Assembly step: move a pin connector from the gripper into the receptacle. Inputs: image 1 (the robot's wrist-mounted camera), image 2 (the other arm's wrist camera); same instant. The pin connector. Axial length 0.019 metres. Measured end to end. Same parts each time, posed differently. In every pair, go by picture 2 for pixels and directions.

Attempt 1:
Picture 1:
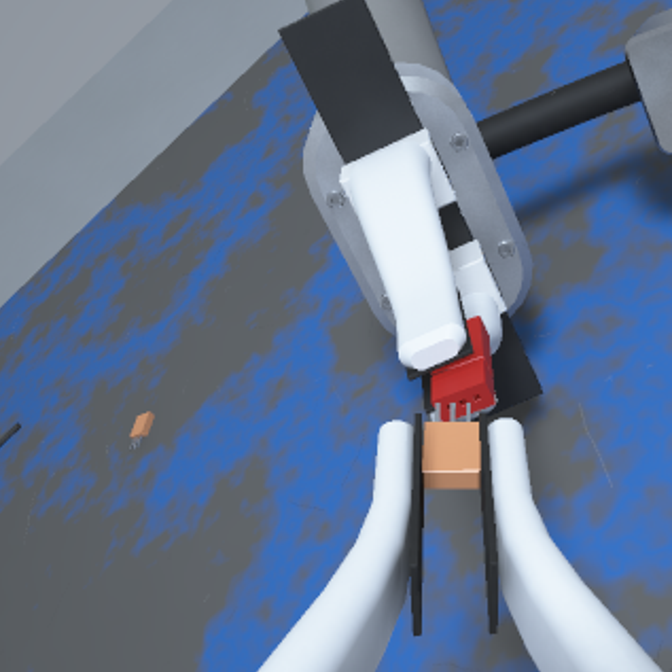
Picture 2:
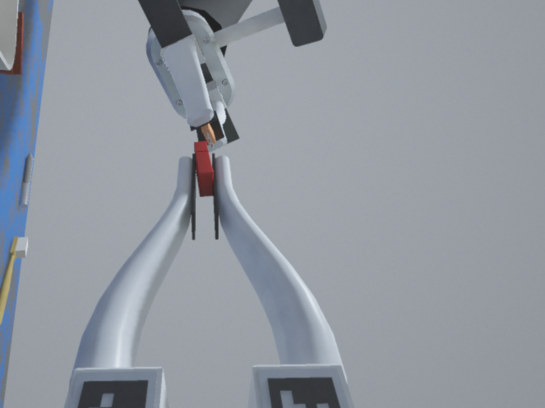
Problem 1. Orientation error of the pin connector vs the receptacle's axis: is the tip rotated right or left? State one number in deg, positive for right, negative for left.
-1
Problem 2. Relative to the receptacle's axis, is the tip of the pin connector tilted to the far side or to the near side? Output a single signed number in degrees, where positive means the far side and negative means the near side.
-2
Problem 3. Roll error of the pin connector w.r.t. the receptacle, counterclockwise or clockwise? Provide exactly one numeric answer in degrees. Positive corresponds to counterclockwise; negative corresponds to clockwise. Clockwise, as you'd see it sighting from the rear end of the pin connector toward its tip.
-22
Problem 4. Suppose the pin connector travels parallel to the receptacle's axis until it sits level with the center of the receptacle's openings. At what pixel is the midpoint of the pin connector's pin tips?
[212, 151]

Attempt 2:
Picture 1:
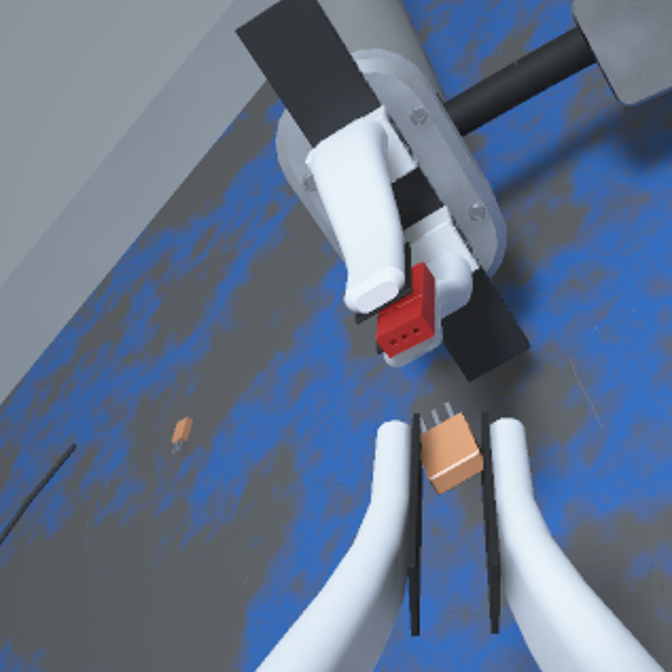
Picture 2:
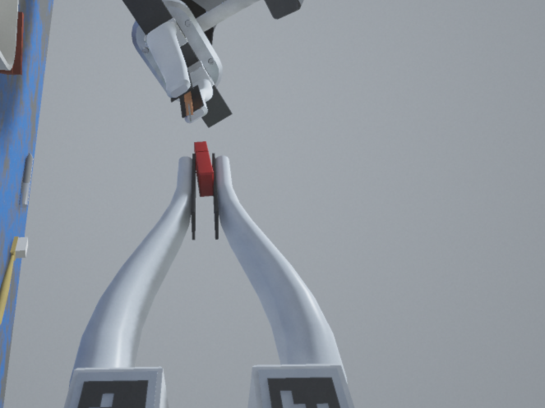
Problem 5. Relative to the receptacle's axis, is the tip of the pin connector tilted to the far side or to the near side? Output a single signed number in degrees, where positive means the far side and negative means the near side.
13
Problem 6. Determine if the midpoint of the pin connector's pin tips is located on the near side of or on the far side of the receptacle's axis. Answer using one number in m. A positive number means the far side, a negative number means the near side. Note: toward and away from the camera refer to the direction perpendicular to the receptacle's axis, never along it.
-0.0055
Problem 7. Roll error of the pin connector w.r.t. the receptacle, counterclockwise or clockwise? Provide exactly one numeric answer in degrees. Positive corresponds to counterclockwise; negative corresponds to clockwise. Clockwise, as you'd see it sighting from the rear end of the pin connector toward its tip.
-4
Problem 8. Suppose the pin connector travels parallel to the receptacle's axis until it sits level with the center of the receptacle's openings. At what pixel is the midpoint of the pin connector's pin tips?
[194, 141]

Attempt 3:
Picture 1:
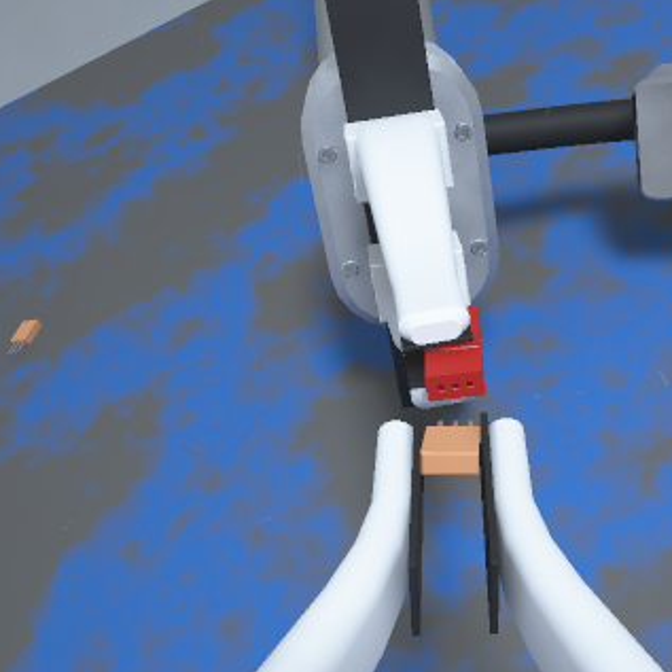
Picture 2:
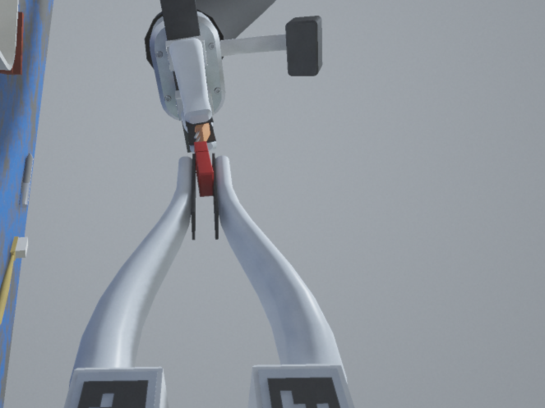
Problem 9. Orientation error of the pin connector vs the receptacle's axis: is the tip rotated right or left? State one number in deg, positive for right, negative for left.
-19
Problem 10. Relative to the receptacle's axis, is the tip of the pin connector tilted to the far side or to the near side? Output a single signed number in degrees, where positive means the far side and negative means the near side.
-4
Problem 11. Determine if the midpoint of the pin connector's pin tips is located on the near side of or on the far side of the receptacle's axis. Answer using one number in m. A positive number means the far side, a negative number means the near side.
0.0001
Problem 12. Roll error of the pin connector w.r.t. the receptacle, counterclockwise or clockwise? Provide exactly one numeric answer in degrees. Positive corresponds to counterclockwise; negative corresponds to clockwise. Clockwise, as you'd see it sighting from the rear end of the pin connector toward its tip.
-6
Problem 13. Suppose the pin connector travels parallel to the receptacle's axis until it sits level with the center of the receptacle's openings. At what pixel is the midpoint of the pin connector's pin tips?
[197, 153]

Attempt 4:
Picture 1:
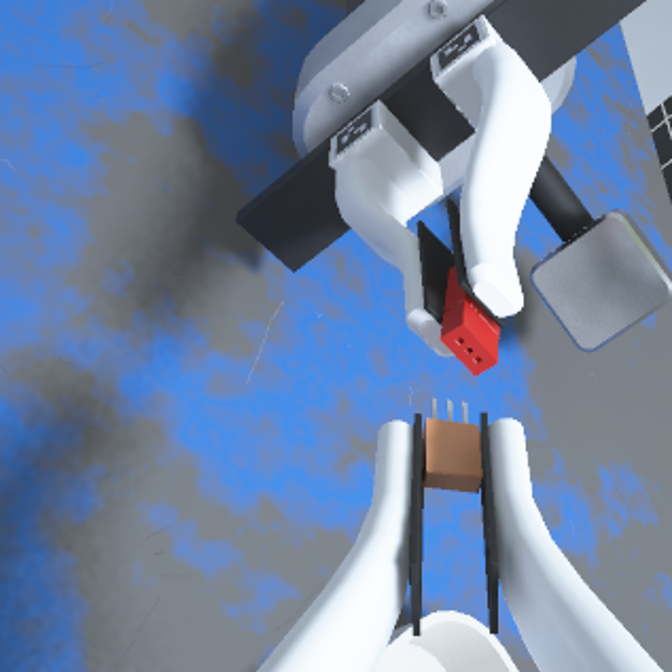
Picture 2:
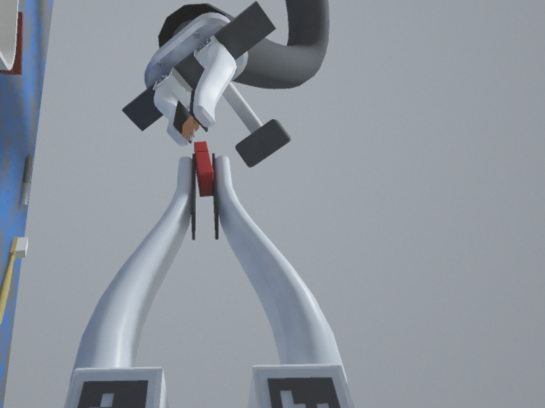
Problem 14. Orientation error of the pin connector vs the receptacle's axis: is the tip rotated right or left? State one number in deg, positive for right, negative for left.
-5
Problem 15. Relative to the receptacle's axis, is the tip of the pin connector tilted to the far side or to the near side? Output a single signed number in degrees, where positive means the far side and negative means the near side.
2
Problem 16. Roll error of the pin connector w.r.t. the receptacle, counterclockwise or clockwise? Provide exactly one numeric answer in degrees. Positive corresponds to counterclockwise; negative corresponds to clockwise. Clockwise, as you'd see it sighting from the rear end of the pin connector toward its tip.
41
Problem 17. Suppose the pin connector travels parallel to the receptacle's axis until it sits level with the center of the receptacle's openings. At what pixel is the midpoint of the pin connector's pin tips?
[192, 152]

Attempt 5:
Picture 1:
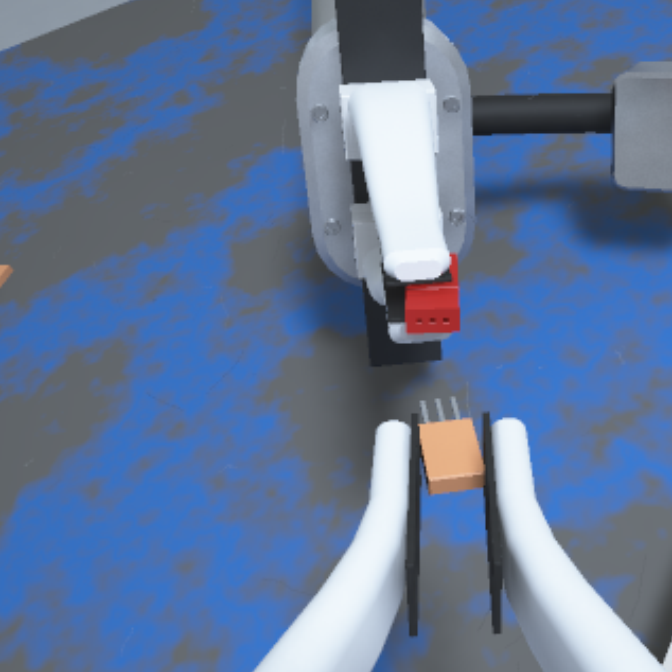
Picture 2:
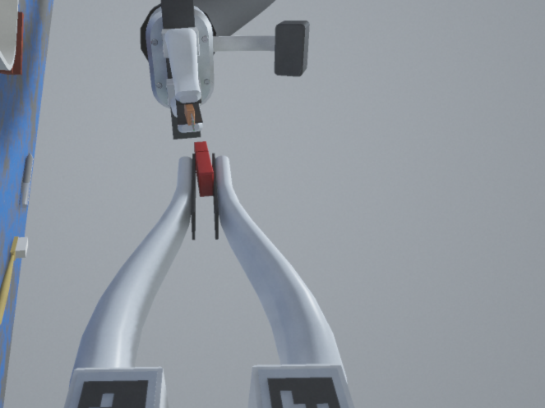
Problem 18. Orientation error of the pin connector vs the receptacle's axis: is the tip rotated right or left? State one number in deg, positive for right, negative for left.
4
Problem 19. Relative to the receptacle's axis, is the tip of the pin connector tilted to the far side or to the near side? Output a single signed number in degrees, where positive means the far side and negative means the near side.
9
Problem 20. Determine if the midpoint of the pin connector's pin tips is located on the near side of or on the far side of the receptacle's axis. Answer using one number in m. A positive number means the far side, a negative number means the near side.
-0.0010
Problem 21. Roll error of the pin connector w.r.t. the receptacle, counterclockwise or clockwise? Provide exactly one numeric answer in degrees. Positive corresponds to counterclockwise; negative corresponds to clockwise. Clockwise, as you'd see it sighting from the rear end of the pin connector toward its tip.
-1
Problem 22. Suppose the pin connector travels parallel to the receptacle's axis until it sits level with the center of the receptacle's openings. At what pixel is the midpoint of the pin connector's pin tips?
[198, 150]

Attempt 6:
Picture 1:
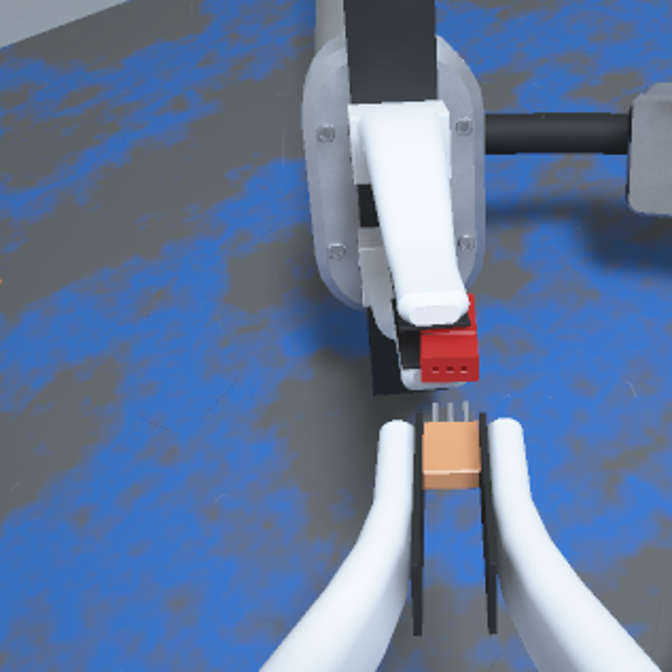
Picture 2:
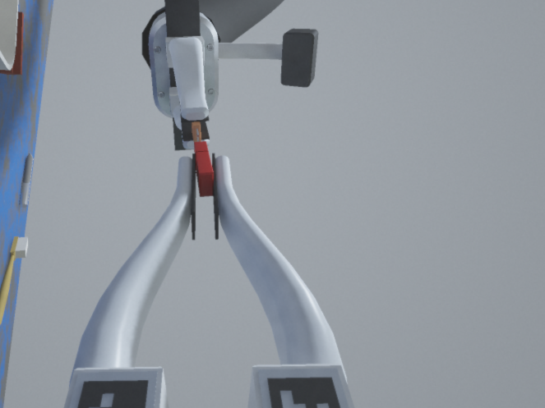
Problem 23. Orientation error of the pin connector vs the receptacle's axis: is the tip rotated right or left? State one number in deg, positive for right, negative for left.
0
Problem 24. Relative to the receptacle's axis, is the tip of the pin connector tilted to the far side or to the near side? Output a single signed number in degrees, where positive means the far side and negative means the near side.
0
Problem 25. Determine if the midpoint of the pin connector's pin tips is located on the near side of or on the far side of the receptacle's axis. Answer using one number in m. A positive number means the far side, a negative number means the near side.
0.0000
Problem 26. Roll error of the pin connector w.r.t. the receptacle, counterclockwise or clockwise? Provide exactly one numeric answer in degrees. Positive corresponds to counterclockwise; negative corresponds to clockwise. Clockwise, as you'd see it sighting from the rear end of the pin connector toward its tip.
0
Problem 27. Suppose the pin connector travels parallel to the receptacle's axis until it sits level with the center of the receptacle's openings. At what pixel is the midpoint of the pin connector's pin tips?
[200, 152]
